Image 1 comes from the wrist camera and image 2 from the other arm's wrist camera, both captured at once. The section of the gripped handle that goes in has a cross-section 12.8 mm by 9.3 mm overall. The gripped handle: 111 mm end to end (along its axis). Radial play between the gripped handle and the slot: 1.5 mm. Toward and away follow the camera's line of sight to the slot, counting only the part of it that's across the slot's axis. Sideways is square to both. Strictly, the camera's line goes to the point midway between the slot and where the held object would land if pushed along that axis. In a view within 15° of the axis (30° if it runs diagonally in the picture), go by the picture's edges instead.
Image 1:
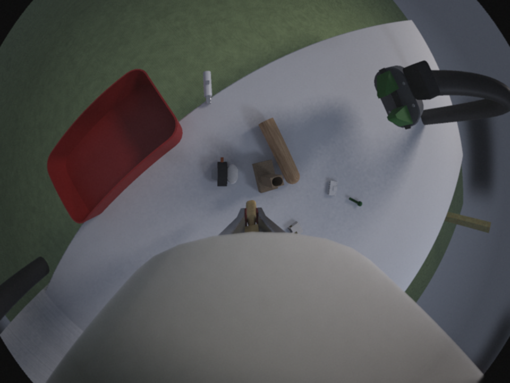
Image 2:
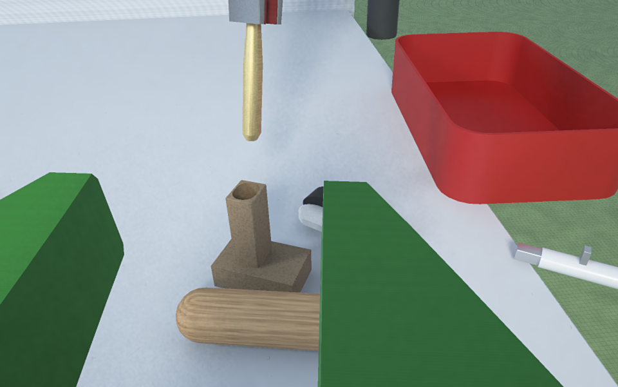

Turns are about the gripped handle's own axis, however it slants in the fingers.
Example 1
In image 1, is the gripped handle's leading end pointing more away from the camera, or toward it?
away
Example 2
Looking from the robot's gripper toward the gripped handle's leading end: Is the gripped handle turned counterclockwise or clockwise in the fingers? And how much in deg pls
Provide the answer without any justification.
counterclockwise, 10°
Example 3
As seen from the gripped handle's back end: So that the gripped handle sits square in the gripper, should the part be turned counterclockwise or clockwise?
clockwise
